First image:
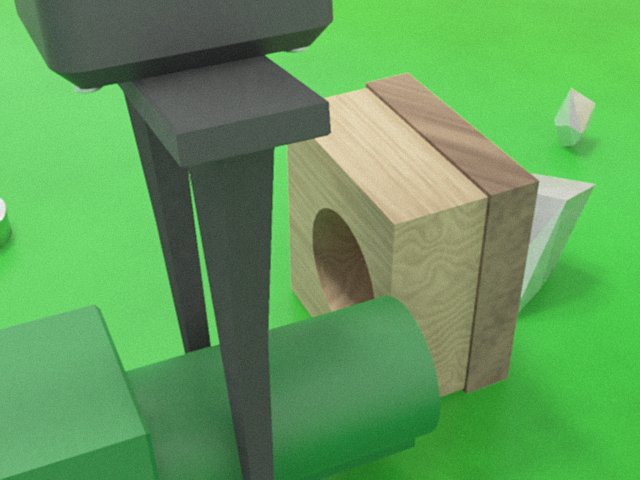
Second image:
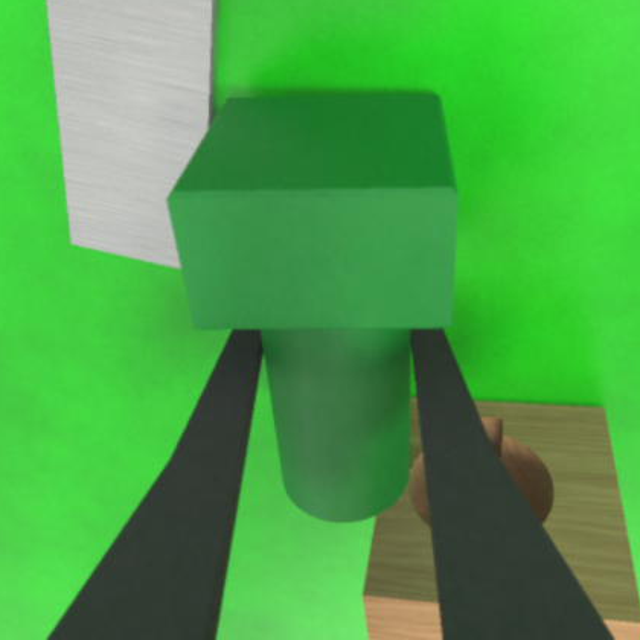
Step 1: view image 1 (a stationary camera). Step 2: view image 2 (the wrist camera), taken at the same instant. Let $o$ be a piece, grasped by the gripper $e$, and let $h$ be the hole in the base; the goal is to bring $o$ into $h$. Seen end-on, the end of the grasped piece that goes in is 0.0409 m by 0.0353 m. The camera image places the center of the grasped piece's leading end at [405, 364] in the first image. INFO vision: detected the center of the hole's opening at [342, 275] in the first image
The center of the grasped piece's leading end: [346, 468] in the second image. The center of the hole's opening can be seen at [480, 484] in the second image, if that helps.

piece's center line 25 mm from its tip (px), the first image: [312, 393]
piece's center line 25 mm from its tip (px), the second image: [341, 402]
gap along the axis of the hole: 0.9 mm
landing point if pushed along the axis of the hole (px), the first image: [408, 363]
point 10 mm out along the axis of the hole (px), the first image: [309, 285]
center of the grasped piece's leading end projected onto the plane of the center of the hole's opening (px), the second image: [346, 470]
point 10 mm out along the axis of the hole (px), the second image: [480, 458]

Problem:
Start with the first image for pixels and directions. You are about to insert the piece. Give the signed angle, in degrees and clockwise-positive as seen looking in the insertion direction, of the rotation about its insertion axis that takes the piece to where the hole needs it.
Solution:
+7°

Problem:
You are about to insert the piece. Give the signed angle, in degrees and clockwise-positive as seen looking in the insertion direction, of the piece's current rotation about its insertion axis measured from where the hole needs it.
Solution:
-7°

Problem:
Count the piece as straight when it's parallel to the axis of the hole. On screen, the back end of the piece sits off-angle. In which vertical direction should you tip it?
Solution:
Down

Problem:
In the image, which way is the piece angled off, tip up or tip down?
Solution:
Tip down

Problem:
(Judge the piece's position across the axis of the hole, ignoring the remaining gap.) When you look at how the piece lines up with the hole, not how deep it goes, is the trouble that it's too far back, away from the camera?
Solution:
No
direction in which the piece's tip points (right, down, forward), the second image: [0.03, 0.83, 0.55]
